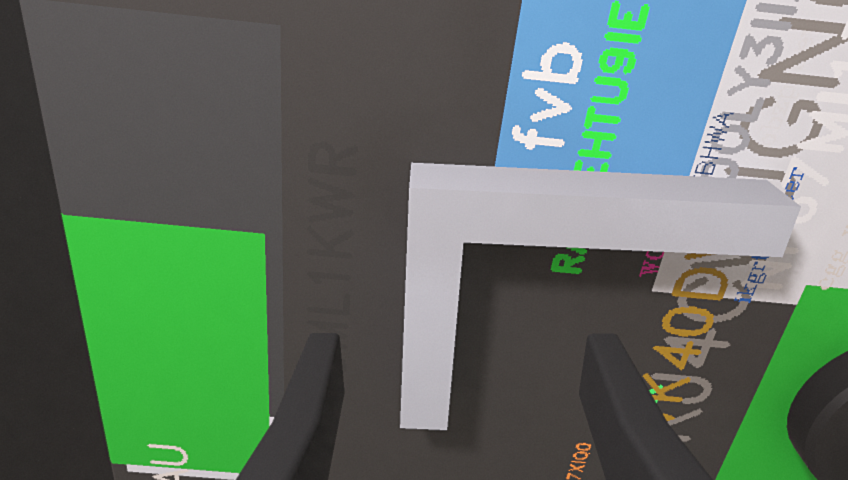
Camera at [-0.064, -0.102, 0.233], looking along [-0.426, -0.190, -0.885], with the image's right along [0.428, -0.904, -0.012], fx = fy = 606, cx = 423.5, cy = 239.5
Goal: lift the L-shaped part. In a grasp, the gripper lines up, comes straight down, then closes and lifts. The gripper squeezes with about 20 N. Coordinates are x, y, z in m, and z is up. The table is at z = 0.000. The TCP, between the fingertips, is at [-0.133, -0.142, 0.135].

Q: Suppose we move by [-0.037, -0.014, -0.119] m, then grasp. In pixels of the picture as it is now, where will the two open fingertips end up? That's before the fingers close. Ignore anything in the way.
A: [379, 252] and [499, 252]

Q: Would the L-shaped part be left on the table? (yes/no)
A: no

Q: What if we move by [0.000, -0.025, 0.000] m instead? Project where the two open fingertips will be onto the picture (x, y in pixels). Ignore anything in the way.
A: [452, 406] and [684, 407]

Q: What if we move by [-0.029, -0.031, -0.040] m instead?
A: [421, 384] and [589, 385]
